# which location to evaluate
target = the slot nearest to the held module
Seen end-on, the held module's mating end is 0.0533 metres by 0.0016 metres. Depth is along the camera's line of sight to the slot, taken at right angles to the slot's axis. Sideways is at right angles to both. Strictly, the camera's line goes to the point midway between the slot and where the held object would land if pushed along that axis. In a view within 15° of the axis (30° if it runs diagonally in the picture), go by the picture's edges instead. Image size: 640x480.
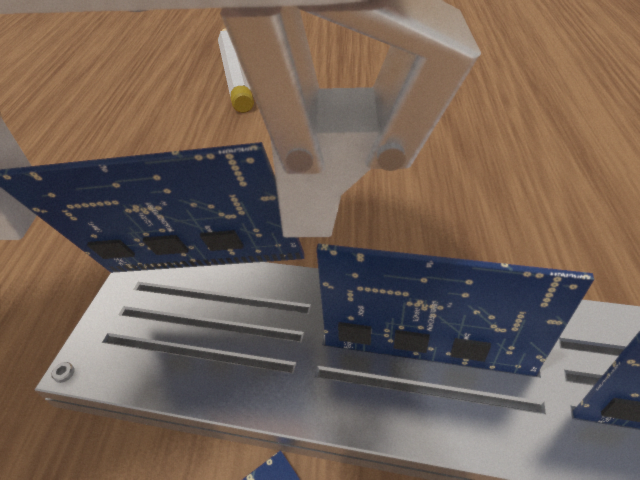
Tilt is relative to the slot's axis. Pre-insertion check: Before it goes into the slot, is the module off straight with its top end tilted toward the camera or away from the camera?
Its top end is tilted 11° toward the camera.

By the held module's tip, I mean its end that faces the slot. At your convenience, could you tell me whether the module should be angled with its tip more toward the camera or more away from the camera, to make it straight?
Toward

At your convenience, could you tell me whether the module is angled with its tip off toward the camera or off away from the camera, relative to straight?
Away

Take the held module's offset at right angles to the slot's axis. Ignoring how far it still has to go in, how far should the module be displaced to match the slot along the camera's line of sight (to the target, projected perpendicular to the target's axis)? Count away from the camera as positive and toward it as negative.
+1.8 mm

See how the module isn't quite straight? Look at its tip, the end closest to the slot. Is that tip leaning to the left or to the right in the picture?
Right

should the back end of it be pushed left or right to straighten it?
right

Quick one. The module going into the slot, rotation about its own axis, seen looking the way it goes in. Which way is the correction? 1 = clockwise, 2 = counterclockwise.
1

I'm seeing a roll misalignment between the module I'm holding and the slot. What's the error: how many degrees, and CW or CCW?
10° CCW
